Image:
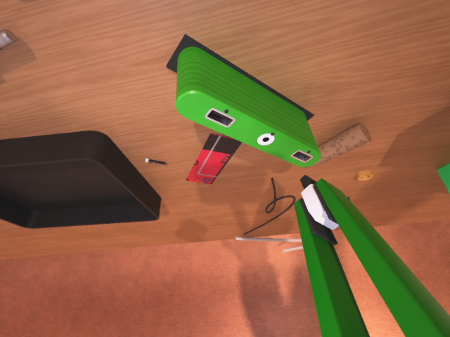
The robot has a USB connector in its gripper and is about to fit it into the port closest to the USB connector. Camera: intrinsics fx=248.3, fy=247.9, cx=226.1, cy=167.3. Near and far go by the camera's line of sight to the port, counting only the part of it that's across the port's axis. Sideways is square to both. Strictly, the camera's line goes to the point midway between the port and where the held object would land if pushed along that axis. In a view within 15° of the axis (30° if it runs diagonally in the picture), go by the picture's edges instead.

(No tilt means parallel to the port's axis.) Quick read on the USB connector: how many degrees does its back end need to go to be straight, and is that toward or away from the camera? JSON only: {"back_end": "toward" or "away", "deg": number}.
{"back_end": "away", "deg": 22}

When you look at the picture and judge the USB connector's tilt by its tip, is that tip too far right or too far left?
The tip is too far left.

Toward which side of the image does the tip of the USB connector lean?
Left

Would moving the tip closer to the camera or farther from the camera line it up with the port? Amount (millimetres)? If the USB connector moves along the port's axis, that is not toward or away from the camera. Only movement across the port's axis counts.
Closer, 3.6 mm

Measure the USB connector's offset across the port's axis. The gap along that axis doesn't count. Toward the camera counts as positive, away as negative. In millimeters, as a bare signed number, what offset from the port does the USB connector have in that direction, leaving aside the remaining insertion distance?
-3.6

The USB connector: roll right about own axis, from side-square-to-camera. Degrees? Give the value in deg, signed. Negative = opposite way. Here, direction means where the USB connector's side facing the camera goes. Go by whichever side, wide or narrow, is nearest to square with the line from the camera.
-26

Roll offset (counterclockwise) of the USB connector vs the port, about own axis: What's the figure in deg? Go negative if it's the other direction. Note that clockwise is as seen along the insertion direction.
1
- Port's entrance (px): (302, 156)
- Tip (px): (309, 181)
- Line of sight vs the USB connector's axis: 39°
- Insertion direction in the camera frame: [-0.09, -0.81, 0.58]
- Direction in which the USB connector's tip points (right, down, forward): [0.00, -0.53, 0.84]
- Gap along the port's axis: 16.2 mm
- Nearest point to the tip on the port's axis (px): (309, 178)
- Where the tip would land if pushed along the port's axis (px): (302, 159)
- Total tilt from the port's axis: 22°
